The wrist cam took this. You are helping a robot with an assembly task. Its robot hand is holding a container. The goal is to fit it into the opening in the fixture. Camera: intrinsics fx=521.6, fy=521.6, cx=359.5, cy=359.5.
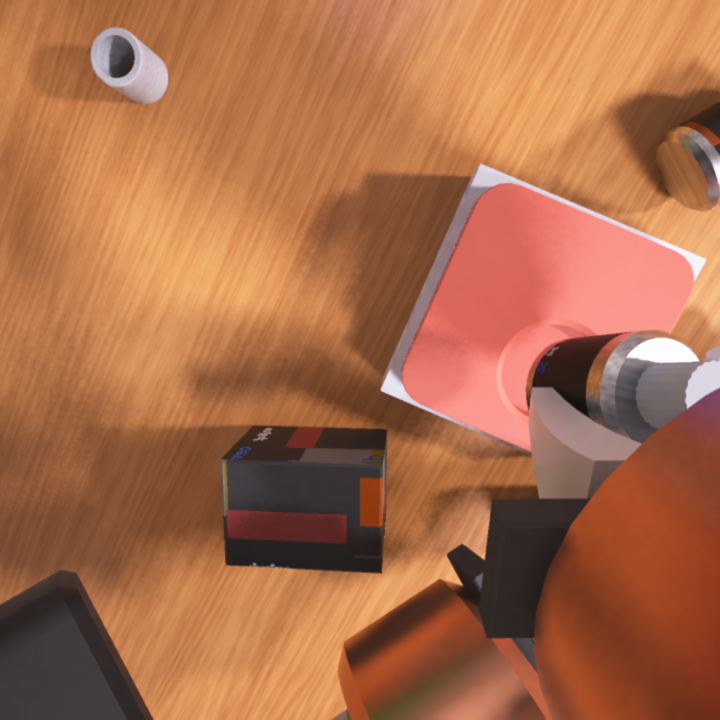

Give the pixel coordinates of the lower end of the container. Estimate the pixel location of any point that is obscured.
(568, 391)
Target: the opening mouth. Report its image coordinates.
(553, 375)
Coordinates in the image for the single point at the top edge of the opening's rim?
(557, 325)
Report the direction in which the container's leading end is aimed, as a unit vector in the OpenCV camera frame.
[-0.26, 0.03, 0.97]
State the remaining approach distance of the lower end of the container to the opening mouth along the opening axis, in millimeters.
24.8 mm
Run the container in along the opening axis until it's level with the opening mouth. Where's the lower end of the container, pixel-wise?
(544, 373)
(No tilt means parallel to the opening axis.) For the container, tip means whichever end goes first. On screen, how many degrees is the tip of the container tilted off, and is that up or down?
11.4°, down
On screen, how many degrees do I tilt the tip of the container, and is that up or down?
11.4°, up
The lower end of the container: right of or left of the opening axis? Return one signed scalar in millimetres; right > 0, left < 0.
-3.0
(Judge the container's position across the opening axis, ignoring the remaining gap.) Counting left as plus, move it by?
-3.0 mm
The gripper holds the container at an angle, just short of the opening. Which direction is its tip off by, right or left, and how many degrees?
Left, 19.9 degrees
